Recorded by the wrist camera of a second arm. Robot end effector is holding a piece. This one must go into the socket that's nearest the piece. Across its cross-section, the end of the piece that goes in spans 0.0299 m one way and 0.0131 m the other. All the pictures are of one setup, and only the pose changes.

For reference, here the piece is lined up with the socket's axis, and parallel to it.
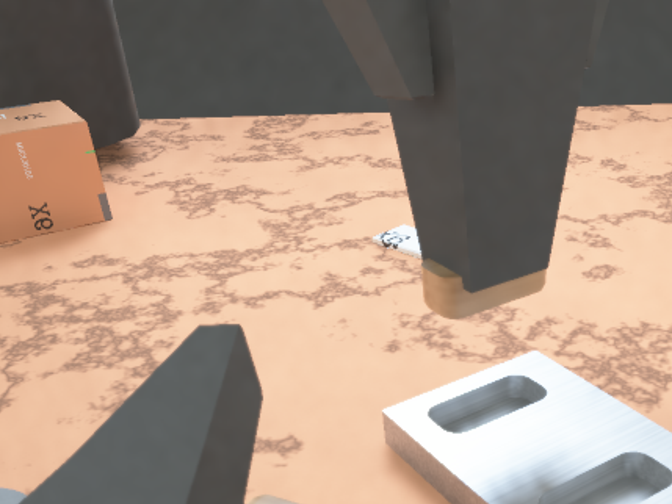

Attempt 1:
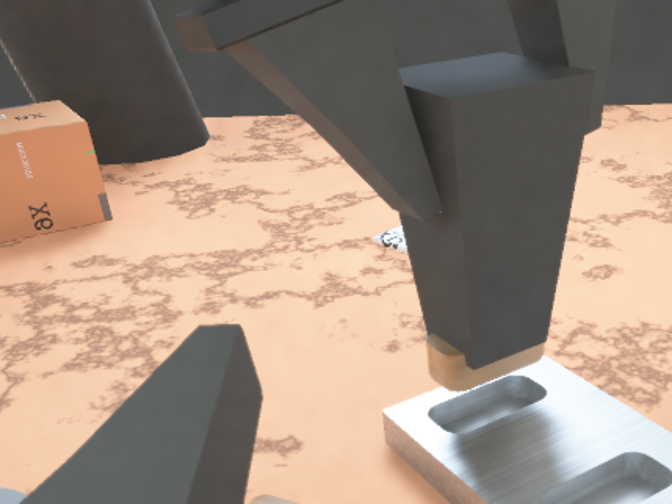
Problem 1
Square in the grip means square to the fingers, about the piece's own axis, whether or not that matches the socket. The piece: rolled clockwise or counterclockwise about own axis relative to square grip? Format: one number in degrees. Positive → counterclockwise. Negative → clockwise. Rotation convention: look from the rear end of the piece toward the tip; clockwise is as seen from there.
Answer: 3
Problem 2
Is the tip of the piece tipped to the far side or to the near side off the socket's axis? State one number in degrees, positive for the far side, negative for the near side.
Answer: 0
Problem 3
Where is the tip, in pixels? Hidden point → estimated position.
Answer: (487, 366)
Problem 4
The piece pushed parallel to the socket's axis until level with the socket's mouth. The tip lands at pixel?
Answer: (488, 403)

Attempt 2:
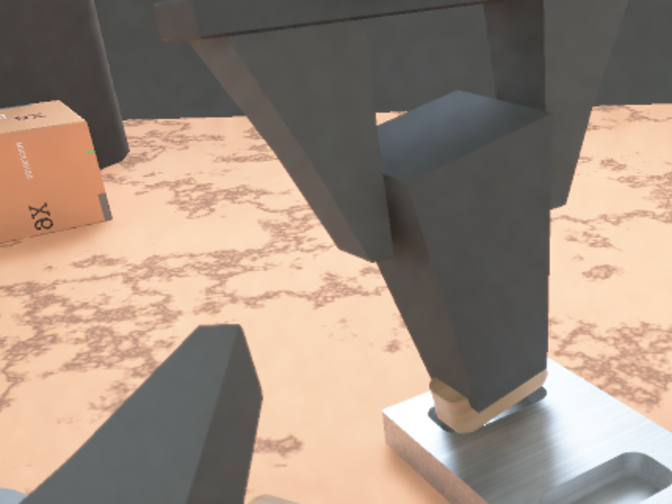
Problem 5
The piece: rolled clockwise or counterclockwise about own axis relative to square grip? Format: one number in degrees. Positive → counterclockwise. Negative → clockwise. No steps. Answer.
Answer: 2
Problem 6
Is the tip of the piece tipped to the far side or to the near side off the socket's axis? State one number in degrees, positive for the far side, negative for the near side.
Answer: 6
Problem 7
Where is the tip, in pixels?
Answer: (494, 397)
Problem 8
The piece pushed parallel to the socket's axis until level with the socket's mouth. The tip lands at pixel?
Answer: (494, 406)

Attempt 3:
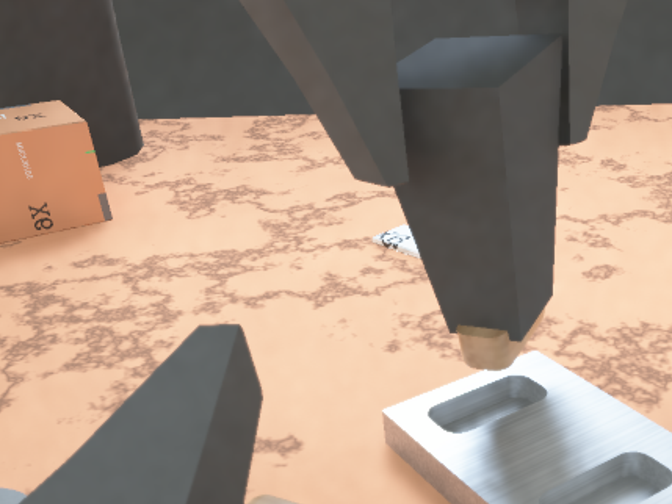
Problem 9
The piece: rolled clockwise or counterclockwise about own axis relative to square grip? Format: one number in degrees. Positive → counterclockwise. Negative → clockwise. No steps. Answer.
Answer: 29
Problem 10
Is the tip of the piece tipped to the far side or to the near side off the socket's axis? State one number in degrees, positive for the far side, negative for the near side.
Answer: 5
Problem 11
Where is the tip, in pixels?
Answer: (505, 337)
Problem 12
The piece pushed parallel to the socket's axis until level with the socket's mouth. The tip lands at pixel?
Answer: (506, 382)

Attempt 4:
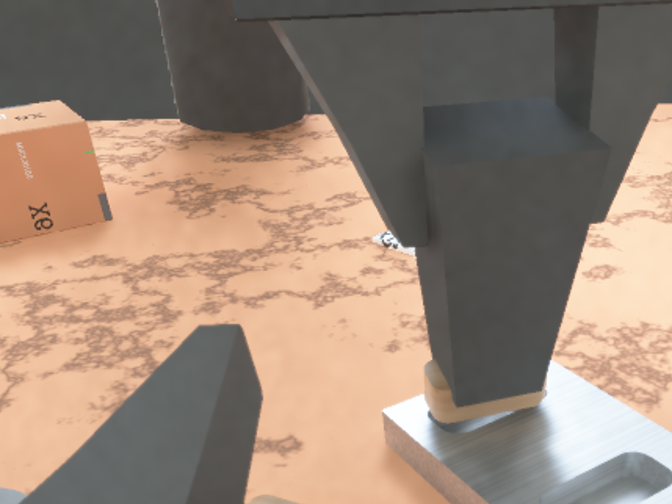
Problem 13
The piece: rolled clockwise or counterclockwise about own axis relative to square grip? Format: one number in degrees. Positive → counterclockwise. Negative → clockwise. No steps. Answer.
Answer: 0
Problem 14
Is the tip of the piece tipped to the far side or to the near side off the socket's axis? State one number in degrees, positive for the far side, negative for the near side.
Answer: 6
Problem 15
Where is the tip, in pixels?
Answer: (485, 399)
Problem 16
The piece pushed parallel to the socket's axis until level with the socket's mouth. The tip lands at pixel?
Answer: (485, 407)

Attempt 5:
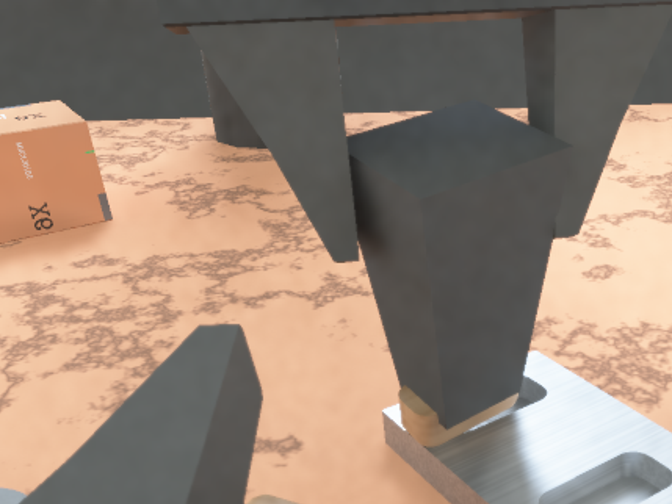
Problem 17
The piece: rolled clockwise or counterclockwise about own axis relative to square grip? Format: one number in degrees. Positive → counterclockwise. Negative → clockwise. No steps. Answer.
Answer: 23
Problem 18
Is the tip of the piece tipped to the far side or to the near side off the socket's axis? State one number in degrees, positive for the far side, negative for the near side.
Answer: 8
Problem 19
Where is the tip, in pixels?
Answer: (460, 412)
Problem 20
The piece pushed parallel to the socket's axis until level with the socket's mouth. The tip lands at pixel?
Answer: (461, 418)

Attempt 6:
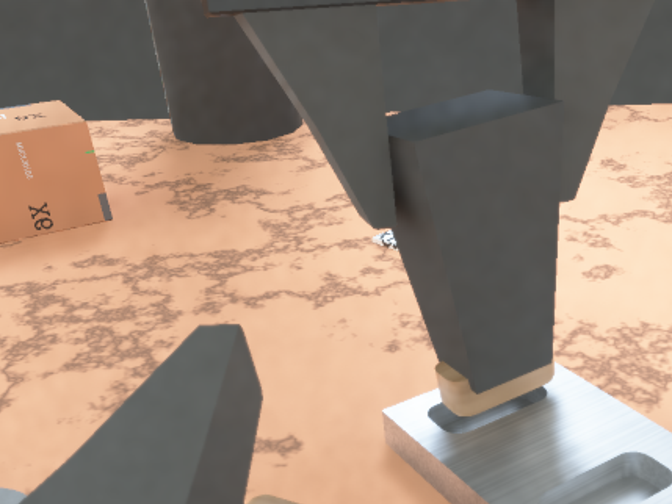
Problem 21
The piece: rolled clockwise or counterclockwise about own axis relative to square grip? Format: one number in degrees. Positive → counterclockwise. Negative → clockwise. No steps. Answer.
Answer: 10
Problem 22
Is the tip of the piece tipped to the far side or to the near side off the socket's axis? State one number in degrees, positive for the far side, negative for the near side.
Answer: -2
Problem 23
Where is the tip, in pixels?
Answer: (499, 389)
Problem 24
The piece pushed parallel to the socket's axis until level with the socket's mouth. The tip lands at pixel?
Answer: (499, 397)

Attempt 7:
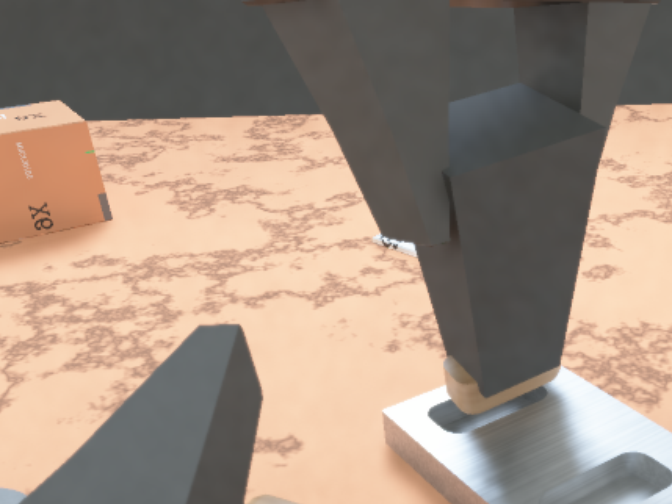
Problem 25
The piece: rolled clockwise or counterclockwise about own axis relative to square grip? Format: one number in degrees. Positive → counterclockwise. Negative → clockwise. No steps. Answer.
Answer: -16
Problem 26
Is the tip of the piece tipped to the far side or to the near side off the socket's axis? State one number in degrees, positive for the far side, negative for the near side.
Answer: 9
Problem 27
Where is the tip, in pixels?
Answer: (504, 383)
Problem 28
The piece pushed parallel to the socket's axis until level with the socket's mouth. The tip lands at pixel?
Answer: (504, 392)
